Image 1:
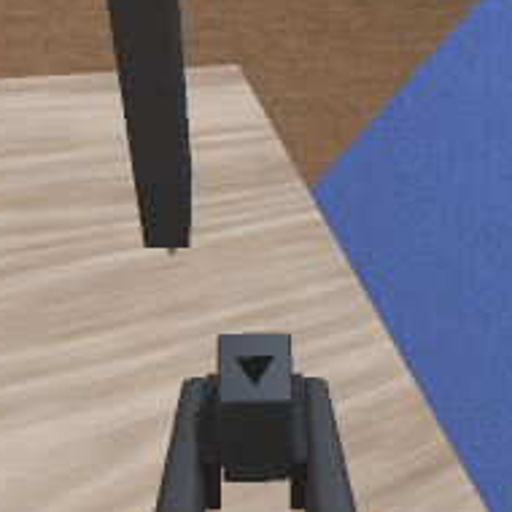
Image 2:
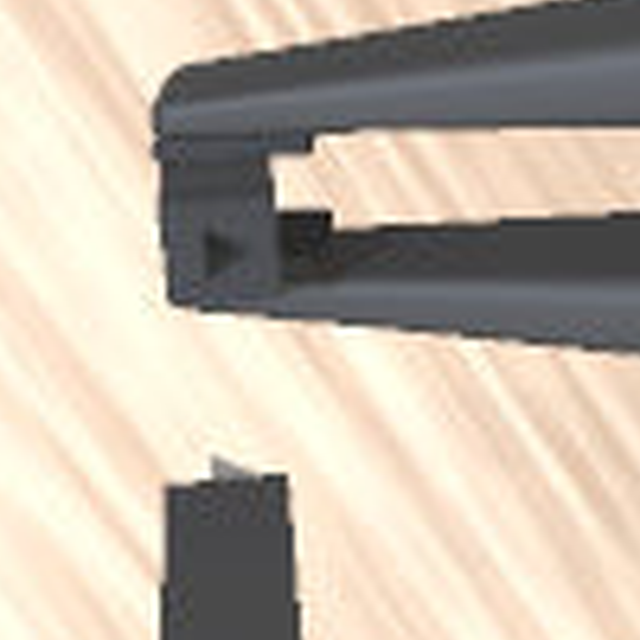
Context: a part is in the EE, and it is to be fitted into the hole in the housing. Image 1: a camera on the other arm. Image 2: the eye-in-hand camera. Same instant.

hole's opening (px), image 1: (254, 366)
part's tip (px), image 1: (172, 239)
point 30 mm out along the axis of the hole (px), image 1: (254, 230)
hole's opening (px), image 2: (221, 253)
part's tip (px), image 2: (228, 475)
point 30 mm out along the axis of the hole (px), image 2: (224, 388)
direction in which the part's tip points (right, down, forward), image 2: [0.00, -0.50, 0.87]
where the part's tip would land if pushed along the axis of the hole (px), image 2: (224, 343)
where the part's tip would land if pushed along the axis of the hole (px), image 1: (187, 363)

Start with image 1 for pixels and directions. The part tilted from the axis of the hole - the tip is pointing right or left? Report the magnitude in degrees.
0 degrees

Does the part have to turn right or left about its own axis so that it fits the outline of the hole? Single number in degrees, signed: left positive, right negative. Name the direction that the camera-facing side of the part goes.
0

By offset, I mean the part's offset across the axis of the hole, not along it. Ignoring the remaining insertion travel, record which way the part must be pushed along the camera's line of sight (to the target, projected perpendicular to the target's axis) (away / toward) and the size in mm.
Toward, 1.1 mm

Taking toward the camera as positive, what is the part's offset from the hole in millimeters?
-1.1 mm

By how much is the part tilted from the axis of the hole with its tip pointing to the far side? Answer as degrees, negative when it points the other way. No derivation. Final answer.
0
